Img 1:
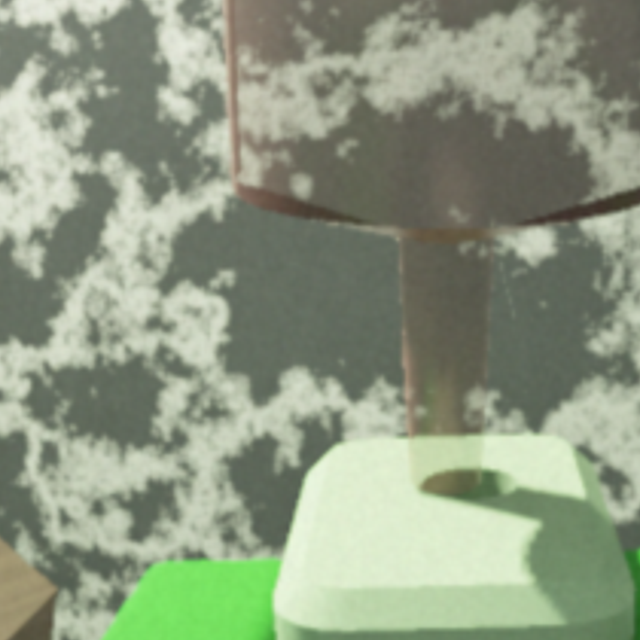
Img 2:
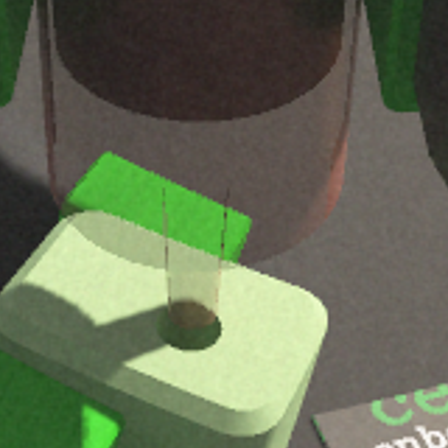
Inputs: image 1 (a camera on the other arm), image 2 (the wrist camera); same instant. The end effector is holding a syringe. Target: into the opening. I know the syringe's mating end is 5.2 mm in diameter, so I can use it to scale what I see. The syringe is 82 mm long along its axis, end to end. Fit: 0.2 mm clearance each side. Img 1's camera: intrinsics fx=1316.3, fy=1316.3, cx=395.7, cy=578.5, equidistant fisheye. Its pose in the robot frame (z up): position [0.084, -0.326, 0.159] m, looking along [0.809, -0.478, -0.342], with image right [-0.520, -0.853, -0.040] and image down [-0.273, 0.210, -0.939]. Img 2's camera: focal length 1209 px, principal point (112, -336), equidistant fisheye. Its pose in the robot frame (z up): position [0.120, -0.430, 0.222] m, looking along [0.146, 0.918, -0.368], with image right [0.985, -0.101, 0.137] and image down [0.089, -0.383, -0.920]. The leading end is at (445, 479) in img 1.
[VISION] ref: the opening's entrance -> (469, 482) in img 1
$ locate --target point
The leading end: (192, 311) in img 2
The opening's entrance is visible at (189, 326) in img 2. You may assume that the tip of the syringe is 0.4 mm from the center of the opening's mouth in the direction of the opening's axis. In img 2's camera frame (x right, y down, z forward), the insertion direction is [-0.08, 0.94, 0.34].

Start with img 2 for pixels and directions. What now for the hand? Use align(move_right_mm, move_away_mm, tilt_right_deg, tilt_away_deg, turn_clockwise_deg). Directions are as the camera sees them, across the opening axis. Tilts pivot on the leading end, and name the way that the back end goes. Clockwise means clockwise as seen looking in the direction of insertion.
align(0.0, -1.4, 6, 0, 0)
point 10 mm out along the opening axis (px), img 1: (465, 315)
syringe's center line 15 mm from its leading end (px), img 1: (446, 227)
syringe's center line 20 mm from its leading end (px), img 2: (196, 144)
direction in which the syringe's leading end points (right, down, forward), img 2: [0.02, 0.94, 0.33]
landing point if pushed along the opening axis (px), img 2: (191, 314)
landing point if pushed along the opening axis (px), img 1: (445, 485)
